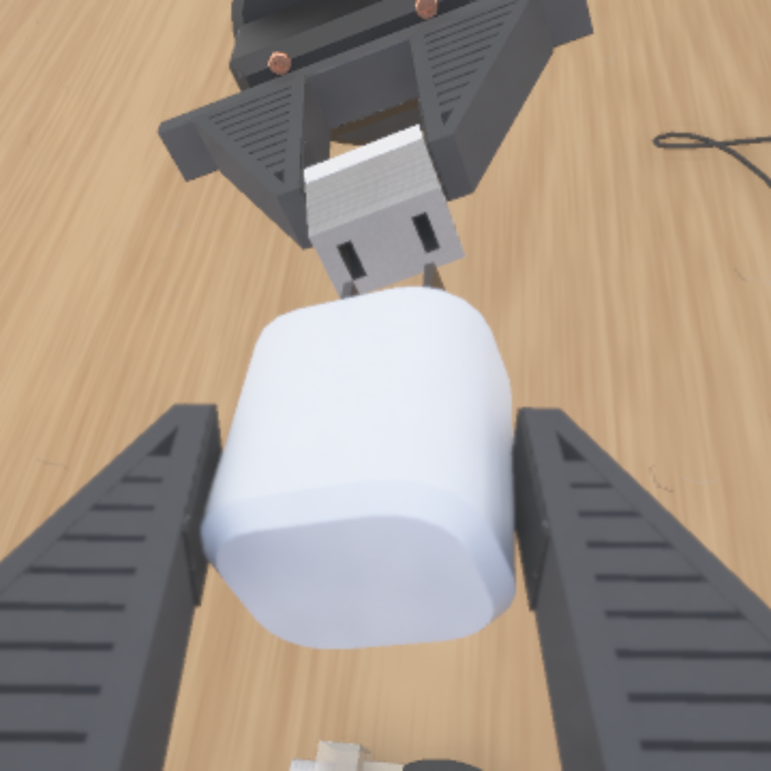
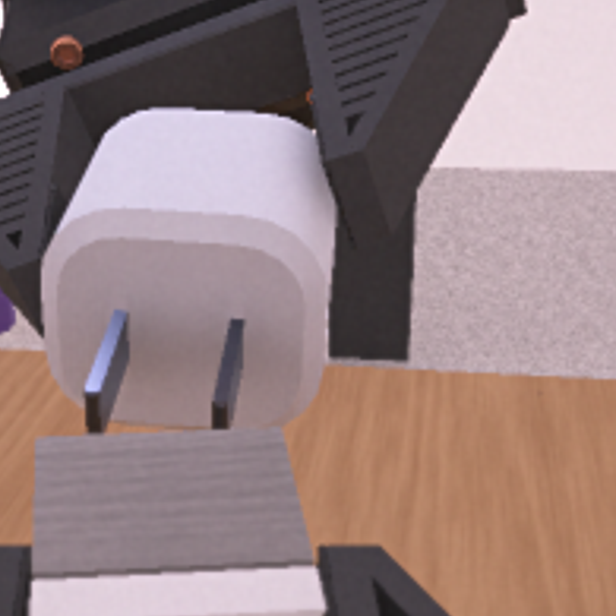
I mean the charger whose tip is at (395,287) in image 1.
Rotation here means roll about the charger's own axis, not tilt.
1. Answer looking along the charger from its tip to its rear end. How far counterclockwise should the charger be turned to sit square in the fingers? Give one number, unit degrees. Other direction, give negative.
+21.2
